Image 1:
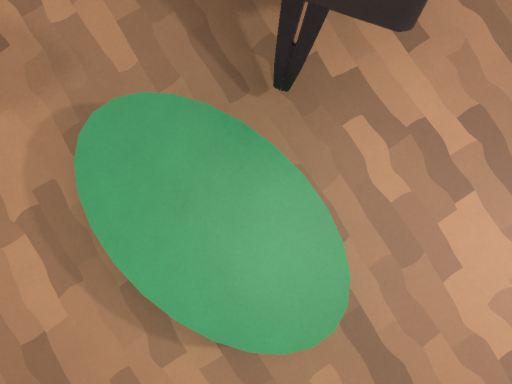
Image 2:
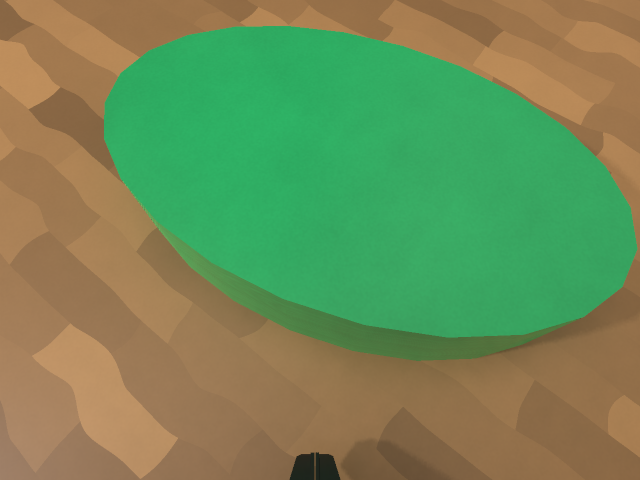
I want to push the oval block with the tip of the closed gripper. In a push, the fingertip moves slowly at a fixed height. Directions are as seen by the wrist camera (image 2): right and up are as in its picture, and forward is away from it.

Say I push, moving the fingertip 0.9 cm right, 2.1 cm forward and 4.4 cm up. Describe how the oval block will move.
It slides along with almost no turn.

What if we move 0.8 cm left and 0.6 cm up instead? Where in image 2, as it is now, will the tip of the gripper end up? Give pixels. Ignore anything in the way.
(281, 438)

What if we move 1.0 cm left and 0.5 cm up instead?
(271, 443)

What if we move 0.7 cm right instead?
(344, 462)
